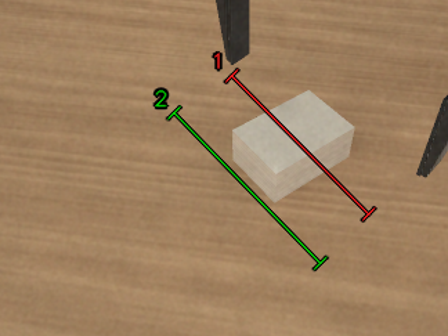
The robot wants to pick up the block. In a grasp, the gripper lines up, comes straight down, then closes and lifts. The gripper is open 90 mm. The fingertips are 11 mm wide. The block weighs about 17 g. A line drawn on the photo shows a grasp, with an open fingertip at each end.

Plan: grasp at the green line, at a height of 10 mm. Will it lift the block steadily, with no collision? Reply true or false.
false
